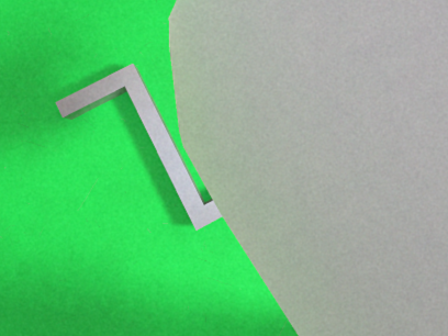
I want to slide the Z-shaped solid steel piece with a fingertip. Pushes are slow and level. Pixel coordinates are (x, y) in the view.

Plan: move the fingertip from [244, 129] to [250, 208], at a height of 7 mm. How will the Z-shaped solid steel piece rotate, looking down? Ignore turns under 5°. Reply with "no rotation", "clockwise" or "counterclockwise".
clockwise
